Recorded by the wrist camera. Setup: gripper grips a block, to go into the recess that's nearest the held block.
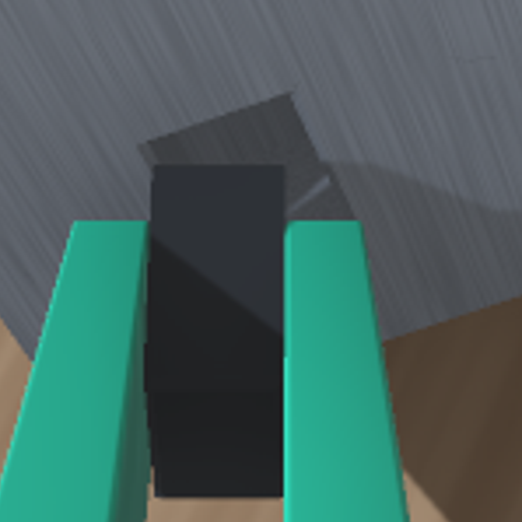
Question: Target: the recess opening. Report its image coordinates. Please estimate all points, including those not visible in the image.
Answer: (254, 192)
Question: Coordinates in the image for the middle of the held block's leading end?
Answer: (221, 224)
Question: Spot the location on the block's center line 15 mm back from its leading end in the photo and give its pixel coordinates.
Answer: (218, 384)
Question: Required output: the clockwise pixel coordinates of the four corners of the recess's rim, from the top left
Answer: (148, 147), (290, 98), (353, 234), (221, 279)
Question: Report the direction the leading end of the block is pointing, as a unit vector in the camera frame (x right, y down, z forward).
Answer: [0.00, -0.81, 0.58]
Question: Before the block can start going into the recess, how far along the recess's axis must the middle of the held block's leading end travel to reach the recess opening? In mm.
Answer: 1.4 mm
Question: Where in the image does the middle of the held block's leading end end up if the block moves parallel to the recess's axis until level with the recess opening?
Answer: (218, 211)
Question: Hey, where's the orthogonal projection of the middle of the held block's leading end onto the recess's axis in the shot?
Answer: (257, 205)
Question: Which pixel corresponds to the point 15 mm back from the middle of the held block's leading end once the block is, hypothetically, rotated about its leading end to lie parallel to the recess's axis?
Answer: (255, 376)
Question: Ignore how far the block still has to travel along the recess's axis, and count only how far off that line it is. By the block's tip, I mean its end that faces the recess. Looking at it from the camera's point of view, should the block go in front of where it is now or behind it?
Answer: front
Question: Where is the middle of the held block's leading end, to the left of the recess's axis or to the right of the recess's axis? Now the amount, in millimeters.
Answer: 3.1 mm left
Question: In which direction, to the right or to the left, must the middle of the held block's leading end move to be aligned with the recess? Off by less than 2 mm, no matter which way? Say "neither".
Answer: right
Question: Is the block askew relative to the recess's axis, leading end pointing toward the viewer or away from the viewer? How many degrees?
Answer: 1.5 deg toward
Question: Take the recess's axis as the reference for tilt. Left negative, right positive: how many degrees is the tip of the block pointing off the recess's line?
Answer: 11.2°
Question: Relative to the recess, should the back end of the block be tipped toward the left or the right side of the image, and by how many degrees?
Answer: Toward the right side, 11.2 degrees
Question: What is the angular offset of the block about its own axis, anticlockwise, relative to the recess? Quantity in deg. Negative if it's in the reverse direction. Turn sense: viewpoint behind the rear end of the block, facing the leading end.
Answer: -16.2
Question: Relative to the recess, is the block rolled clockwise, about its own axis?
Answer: yes
